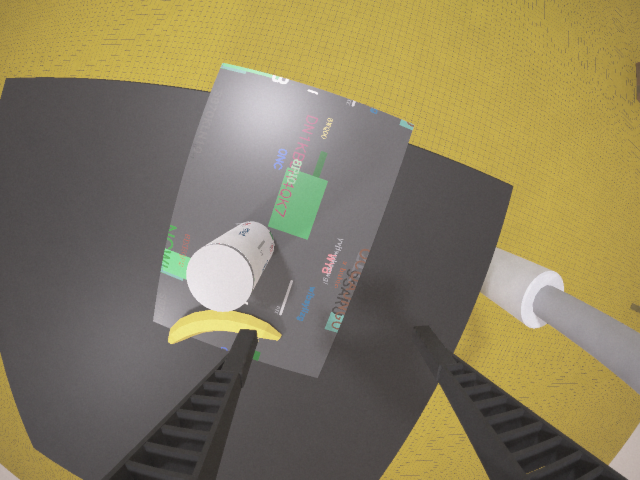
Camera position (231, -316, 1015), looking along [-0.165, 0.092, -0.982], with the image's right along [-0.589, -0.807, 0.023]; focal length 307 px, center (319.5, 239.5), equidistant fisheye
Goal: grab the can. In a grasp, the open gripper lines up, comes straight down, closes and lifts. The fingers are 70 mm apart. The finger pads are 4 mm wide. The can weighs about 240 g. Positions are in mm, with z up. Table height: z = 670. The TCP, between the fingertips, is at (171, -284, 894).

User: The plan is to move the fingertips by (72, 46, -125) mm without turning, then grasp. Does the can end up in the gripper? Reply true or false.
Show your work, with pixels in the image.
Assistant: Open fingertips: (190, 227) and (270, 226)
Their height above the table: 100 mm
Way in: clear.
Between the pads: nothing. They close 5 mm to the side of it.
Answer: false

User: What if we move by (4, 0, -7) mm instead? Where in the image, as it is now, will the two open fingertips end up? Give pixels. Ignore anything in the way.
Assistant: (254, 321) and (402, 319)

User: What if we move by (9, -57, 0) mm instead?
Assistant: (351, 245) and (499, 244)

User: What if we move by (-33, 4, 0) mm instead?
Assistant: (295, 388) and (434, 380)

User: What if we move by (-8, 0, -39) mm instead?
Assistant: (278, 314) and (398, 311)

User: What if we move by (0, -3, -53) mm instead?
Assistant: (275, 292) and (389, 290)

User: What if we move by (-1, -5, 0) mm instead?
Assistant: (267, 333) and (421, 329)

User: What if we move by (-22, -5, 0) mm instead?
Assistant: (295, 363) and (439, 356)

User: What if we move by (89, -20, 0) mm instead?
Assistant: (167, 146) and (334, 138)
